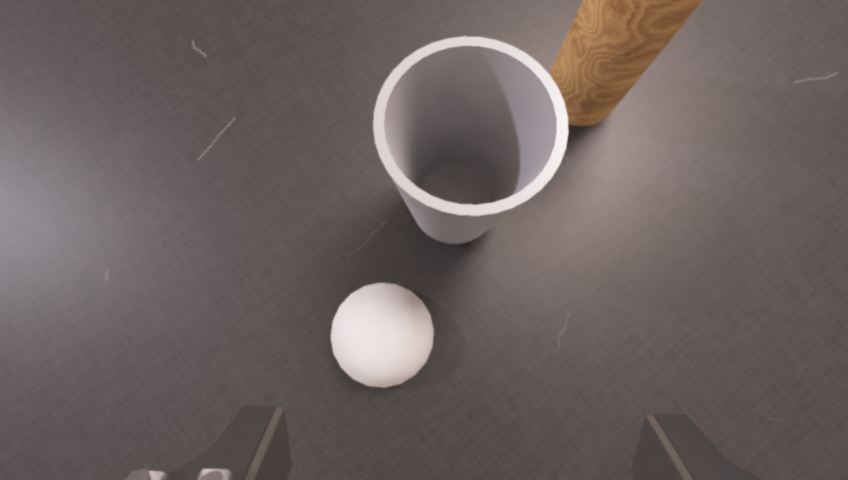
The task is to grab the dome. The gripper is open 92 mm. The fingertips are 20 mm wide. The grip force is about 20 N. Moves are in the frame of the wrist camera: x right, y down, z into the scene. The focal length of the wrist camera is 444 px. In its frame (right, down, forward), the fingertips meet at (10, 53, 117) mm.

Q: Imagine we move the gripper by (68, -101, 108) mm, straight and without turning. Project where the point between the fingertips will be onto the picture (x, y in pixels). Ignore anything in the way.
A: (577, 144)

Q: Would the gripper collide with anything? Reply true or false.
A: true

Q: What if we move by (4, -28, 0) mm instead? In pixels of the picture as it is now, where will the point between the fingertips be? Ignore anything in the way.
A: (479, 335)
